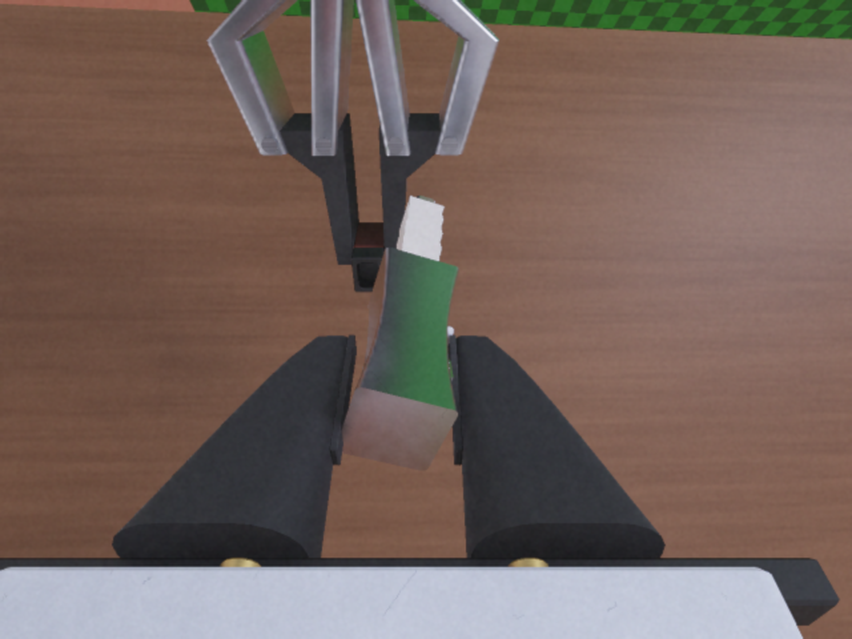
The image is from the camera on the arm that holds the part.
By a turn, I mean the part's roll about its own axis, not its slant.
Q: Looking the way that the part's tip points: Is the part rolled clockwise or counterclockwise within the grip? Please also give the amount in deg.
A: clockwise, 17°

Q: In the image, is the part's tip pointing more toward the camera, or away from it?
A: away
